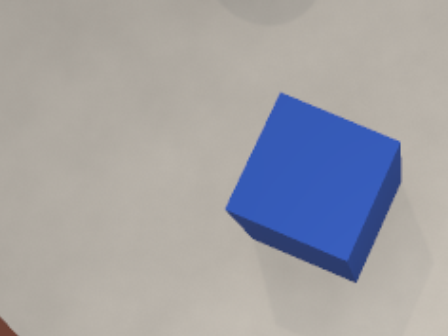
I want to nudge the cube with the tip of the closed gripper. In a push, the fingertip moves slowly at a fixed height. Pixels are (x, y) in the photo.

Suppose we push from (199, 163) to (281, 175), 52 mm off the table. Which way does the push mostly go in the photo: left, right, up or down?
right

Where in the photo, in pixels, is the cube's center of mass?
(321, 194)

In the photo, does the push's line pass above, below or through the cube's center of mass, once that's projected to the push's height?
Through it

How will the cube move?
It slides along with almost no turn.
